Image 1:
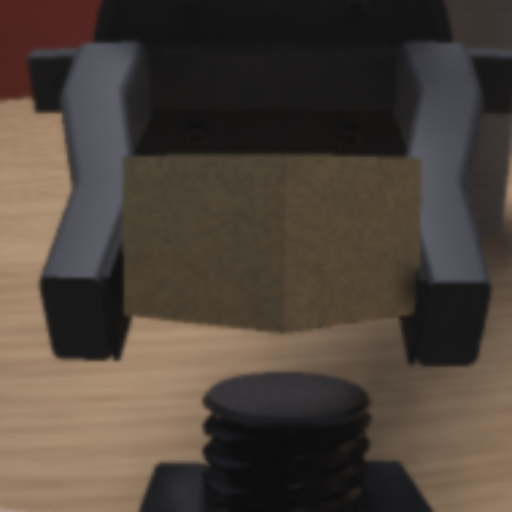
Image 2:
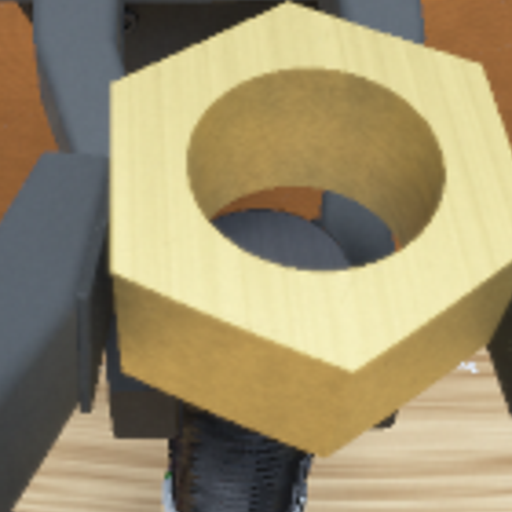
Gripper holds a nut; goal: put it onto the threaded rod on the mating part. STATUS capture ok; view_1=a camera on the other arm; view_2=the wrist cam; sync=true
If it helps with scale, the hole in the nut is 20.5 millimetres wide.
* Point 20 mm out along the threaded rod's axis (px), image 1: (290, 218)
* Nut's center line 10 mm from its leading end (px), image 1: (266, 217)
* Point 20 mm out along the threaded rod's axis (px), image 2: (276, 162)
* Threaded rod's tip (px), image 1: (287, 392)

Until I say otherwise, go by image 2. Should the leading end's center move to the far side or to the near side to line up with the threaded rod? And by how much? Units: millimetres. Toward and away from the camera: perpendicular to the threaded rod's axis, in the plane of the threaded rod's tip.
4.7 mm to the far side
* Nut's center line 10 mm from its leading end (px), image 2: (308, 212)
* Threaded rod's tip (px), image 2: (262, 281)
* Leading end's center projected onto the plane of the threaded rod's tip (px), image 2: (289, 324)
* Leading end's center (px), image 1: (266, 301)
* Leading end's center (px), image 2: (298, 274)

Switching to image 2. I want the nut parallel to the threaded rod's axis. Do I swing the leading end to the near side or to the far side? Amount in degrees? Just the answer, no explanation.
0 degrees
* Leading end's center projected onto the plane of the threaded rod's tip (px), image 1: (264, 380)

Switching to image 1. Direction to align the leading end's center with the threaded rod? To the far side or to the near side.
Near side

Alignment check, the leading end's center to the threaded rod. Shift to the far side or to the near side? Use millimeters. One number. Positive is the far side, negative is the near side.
-5.1
